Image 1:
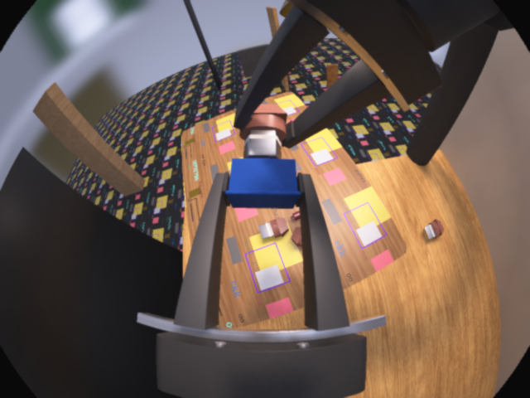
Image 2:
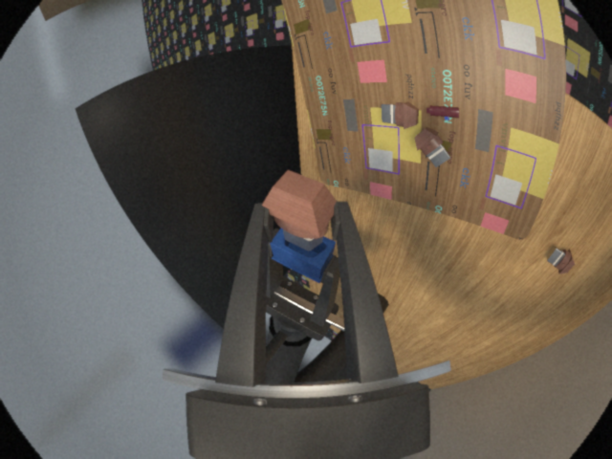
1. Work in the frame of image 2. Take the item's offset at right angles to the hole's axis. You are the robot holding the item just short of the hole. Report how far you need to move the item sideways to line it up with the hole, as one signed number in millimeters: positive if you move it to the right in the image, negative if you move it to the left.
+1.5 mm
